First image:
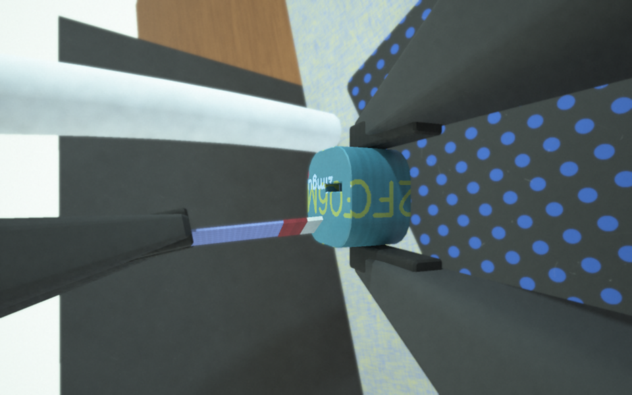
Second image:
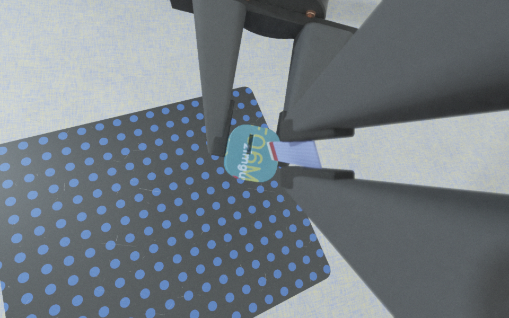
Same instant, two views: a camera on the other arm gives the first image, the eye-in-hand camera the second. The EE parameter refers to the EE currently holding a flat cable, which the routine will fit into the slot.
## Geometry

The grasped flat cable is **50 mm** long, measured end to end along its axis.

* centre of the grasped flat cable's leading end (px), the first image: [317, 224]
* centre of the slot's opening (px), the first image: [332, 187]
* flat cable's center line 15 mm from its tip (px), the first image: [260, 230]
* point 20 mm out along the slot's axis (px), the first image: [256, 186]
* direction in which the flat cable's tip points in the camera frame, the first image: [0.94, -0.07, 0.32]
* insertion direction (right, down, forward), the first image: [0.92, 0.00, 0.38]
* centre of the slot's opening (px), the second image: [250, 144]
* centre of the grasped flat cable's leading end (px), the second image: [270, 150]
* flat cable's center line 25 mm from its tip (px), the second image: [288, 152]
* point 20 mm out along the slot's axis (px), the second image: [257, 140]
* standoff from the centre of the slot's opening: 0.3 cm
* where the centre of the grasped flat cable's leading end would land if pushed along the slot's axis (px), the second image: [268, 151]
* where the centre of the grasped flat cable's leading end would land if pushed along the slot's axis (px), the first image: [329, 224]
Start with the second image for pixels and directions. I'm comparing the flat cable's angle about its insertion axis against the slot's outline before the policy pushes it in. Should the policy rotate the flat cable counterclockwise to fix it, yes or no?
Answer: No.
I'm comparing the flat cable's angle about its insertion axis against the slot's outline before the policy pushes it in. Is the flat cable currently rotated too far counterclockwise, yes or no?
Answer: Yes.
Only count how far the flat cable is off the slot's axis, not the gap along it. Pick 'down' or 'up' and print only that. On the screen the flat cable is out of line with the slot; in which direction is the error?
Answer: down
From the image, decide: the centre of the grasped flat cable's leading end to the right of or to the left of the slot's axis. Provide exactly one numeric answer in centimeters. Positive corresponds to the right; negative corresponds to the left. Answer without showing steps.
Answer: 0.9
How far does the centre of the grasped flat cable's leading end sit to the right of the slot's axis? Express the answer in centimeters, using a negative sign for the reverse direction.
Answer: 0.9
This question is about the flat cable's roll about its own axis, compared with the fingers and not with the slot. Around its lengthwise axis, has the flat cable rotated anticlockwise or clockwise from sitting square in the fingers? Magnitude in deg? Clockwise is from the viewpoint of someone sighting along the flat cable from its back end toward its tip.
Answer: 17° anticlockwise
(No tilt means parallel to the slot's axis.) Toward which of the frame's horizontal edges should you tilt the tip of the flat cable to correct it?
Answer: Toward the bottom edge
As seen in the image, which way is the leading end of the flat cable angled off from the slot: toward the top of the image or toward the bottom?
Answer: top
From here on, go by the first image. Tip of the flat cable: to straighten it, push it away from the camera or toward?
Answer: Away
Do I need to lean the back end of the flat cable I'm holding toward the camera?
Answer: Yes.
